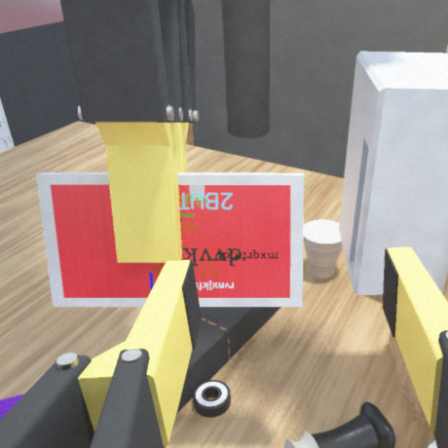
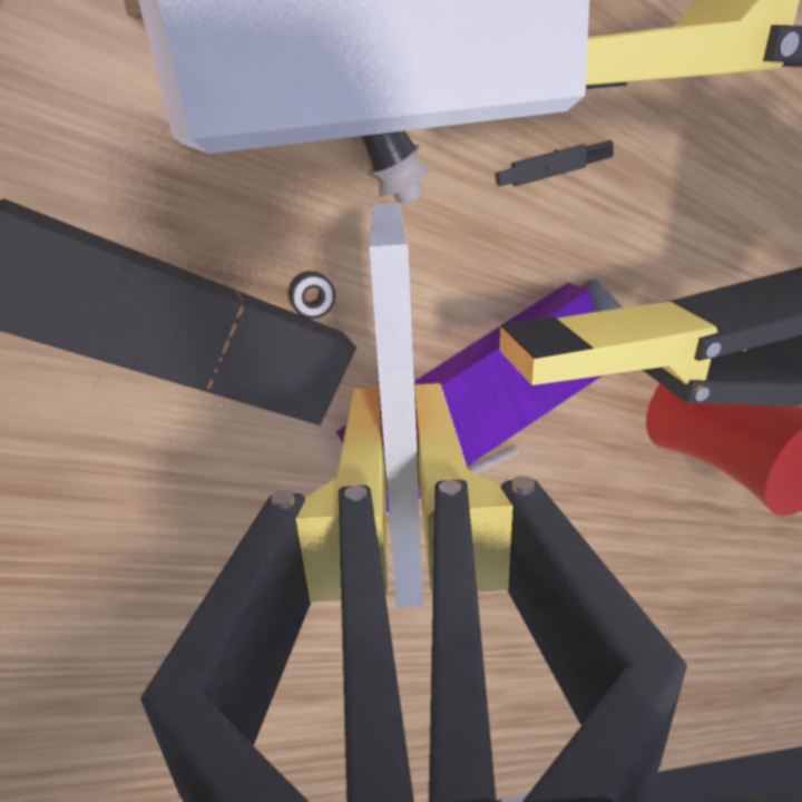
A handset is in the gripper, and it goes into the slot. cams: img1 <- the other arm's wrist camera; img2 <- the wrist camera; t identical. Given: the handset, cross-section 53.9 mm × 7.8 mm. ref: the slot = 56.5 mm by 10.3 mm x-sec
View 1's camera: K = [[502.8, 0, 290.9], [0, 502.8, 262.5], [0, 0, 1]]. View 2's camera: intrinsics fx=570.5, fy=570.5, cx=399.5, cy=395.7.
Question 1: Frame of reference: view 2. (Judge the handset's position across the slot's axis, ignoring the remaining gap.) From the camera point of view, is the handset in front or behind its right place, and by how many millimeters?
Behind, 12.9 mm
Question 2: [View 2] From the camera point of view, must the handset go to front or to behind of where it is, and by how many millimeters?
To front, 12.9 mm
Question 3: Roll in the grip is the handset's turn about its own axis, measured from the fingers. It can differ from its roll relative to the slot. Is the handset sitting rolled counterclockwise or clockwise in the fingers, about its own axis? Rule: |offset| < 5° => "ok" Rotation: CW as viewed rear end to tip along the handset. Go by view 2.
ok
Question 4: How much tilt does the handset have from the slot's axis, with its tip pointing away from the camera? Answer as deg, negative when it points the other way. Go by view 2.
-1
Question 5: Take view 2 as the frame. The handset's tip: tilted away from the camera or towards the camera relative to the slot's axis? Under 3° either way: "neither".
neither
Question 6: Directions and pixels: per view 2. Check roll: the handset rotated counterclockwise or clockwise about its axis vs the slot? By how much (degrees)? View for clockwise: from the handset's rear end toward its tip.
Counterclockwise, 20°
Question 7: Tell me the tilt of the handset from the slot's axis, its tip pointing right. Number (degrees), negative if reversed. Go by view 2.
+3
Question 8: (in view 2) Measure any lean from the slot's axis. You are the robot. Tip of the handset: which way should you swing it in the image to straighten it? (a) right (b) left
b
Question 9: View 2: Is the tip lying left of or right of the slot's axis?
Left
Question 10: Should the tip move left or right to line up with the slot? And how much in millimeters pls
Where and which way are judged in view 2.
Right, 1.2 mm
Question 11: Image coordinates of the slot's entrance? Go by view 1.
(357, 210)
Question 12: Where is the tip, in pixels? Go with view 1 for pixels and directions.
(302, 241)
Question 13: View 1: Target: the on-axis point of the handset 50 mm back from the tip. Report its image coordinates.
(179, 240)
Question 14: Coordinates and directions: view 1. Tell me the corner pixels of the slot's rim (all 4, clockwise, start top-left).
(364, 137), (368, 148), (352, 275), (349, 261)
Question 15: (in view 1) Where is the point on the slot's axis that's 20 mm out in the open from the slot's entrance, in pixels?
(308, 210)
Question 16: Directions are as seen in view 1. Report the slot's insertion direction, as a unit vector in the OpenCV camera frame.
[1.00, 0.00, 0.06]
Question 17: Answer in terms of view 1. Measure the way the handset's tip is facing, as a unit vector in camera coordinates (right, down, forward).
[1.00, 0.00, 0.01]
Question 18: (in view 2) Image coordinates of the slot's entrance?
(382, 123)
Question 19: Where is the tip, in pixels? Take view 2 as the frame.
(387, 220)
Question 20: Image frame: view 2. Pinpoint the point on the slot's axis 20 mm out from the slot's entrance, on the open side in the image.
(392, 222)
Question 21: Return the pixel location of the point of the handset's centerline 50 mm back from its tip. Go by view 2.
(397, 400)
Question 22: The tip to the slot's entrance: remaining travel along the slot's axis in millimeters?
21.7 mm
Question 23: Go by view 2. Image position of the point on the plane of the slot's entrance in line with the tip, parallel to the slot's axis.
(377, 123)
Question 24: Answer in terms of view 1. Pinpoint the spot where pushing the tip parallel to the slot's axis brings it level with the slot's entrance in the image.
(355, 241)
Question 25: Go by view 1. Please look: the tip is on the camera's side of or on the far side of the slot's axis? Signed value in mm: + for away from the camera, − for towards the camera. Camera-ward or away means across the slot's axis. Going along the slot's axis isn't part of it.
+3.7
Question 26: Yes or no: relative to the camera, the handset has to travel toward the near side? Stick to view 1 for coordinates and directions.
Yes
